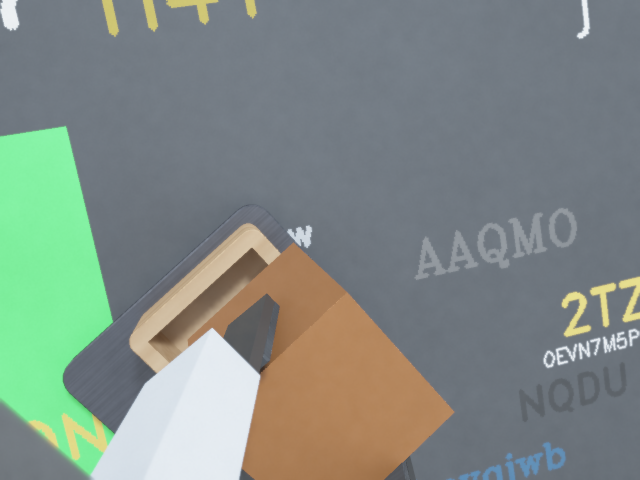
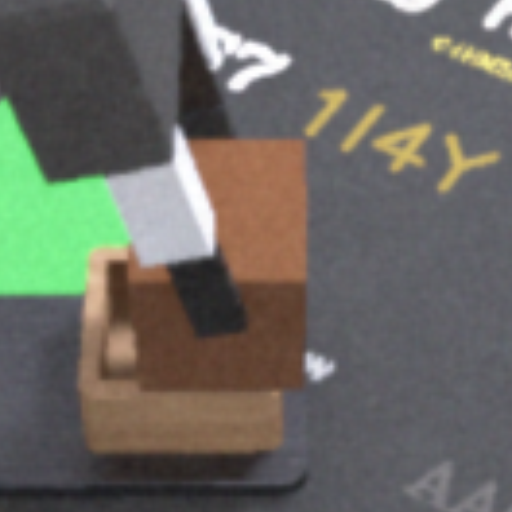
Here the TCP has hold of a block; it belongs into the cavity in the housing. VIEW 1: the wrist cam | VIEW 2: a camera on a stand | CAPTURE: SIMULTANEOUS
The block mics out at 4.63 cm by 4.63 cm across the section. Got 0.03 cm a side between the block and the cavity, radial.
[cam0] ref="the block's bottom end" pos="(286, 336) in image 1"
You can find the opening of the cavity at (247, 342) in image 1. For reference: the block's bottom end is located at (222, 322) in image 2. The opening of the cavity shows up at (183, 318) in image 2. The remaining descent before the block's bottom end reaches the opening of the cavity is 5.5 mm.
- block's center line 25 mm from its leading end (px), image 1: (304, 368)
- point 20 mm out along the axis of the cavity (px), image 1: (251, 361)
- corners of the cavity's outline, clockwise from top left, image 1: (147, 342), (252, 247), (341, 342), (243, 434)
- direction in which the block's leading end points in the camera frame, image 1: [-0.27, -0.21, 0.94]
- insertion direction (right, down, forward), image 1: [-0.18, -0.11, 0.98]
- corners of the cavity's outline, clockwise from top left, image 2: (106, 259), (263, 258), (263, 379), (98, 380)
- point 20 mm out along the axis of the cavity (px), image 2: (180, 271)
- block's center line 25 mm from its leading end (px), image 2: (220, 272)
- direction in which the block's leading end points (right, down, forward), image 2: [-0.04, 0.55, 0.84]
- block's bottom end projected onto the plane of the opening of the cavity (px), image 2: (222, 334)
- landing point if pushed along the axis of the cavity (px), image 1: (284, 332)
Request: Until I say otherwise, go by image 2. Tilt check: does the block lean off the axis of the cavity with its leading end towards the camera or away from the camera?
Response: away
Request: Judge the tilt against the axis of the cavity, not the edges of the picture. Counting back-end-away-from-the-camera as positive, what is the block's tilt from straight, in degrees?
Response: -8 degrees
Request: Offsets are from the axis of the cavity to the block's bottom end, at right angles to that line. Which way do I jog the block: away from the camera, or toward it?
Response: away
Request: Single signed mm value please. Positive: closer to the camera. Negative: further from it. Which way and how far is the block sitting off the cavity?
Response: 6.9
